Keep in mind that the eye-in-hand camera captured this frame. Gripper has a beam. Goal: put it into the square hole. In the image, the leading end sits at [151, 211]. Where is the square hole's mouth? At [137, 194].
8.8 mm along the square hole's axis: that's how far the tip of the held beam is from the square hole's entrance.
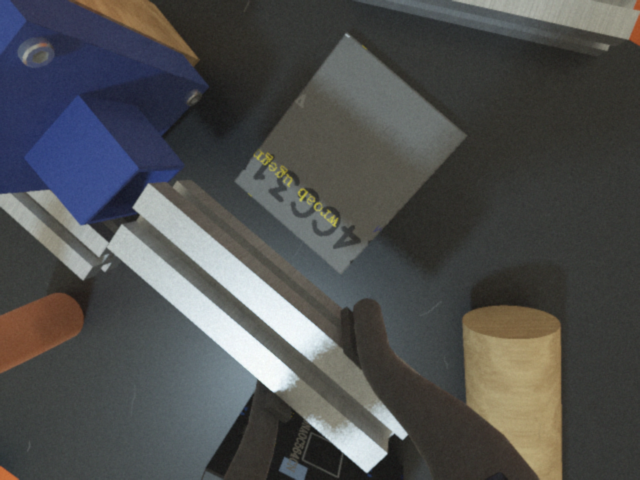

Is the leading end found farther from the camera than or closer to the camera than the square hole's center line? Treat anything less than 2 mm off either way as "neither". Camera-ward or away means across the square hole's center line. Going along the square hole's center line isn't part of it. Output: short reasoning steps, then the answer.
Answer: Leading end at [151, 211], square hole at [137, 194]
Gap along the axis ≈ 8.8 mm
Pushed straight in, it lands at [129, 185]
Its miss has a component of 11.6 px closer to the camera
Scale that way ≈ 1.22 px/mm
Offset = 11.6 / 1.22 = 9.5 mm
So: Closer
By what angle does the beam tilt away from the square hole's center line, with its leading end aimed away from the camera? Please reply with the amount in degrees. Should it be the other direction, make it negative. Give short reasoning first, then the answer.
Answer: If it were straight, the beam would be seen about 75° from end-on
It's seen about 69° from end-on
Its tail end leans 75 - 69 = 6° closer to the camera, so its leading end points farther from the camera
So: 6
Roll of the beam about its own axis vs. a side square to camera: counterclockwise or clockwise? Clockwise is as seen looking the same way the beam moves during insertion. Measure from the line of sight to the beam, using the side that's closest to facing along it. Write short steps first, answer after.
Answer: Across its leading end, its midline runs from [132, 239] to [171, 181]
Square to the camera, that would run from [123, 239] to [178, 183]
So it's rolled about 27° counterclockwise
So: Counterclockwise
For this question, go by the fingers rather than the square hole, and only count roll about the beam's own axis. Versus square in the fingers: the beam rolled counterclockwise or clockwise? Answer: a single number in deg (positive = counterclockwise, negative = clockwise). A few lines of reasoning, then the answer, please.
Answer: Across its leading end, its midline runs from [132, 239] to [171, 181]
Square in the fingers, that would run from [132, 239] to [171, 181]
So it's rolled about 0°
So: 0
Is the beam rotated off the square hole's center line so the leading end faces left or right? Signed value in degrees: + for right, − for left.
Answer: -9
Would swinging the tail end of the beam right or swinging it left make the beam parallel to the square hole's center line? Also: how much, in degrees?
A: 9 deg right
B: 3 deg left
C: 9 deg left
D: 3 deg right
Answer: C
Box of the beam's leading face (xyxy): [106, 179, 191, 247]
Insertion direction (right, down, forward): [-0.63, -0.77, -0.03]
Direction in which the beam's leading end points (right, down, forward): [-0.76, -0.64, 0.04]
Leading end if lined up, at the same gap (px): [157, 218]
